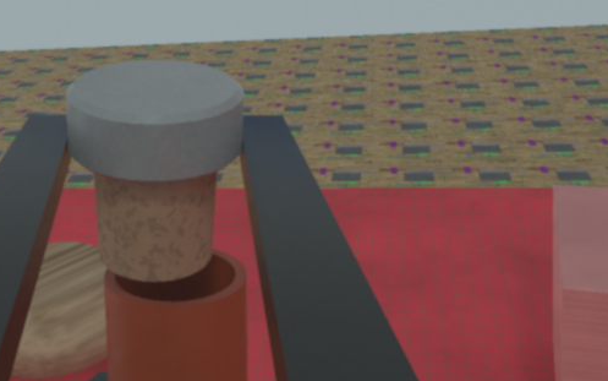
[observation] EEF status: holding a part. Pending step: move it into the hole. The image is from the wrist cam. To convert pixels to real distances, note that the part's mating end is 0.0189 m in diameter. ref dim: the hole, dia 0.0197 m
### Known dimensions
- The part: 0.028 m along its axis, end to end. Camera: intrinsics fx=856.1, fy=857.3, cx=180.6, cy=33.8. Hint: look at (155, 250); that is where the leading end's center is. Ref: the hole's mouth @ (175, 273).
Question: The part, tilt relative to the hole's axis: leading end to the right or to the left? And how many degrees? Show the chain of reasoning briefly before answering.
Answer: Leading end at (155, 250)
20 mm back along its center line: (155, 132)
If it were straight, that would be at (152, 127)
The difference has a component of 3.4 px to the right
At about 6.54 px/mm, that's 3.4 / 6.54 = 0.5 mm
Its tail end leans asin(0.5 / 20) = 1° that way, so its leading end points to the left
=> left, 1°
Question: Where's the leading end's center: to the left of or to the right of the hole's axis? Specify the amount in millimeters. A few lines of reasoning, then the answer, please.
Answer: Leading end at (155, 250), hole at (175, 273)
Gap along the axis ≈ 5.6 mm
Pushed straight in, it lands at (156, 283)
Its miss has a component of 18.7 px to the left
Scale that way ≈ 6.21 px/mm
Offset = 18.7 / 6.21 = 3.0 mm
=> left, 3.0 mm
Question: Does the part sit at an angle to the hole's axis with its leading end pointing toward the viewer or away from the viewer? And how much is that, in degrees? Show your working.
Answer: If it were straight, the part would be seen about 67° from end-on
It's seen about 60° from end-on
Its tail end leans 67 - 60 = 7° toward the viewer, so its leading end points away from the viewer
=> away, 7°
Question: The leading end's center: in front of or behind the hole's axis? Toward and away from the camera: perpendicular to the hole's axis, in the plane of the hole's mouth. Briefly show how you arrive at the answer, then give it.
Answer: Leading end at (155, 250), hole at (175, 273)
Gap along the axis ≈ 5.6 mm
Pushed straight in, it lands at (156, 283)
Its miss has a component of 9.7 px toward the viewer
Scale that way ≈ 2.73 px/mm
Offset = 9.7 / 2.73 = 3.6 mm
=> in front
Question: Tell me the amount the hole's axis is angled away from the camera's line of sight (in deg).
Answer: 65°
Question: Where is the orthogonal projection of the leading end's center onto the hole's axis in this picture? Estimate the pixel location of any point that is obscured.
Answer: (174, 240)
